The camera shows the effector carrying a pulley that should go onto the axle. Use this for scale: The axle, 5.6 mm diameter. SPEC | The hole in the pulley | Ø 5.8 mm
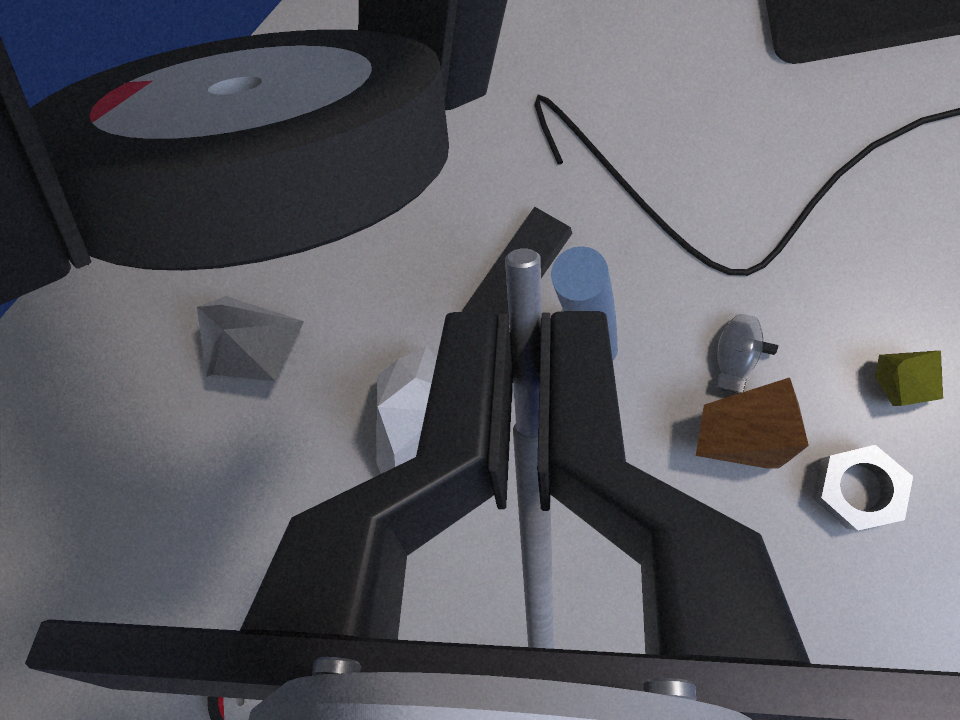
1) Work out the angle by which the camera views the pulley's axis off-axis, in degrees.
69°
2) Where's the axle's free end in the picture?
(522, 256)
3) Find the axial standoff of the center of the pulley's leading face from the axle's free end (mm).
23.8 mm
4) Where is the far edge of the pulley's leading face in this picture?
(276, 109)
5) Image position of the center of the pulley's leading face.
(261, 172)
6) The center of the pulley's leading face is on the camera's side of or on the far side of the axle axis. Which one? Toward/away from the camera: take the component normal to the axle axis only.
camera's side
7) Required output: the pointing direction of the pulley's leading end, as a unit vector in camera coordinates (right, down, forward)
[0.08, 0.78, 0.63]
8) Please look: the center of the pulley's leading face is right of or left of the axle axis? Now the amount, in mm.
left, 33.0 mm
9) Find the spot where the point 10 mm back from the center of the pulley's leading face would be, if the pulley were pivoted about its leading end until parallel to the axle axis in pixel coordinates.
(235, 86)
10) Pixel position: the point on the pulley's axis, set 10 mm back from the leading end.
(235, 86)
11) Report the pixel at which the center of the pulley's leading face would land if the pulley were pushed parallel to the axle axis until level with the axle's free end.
(308, 332)
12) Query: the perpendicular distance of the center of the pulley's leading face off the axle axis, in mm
35.0 mm
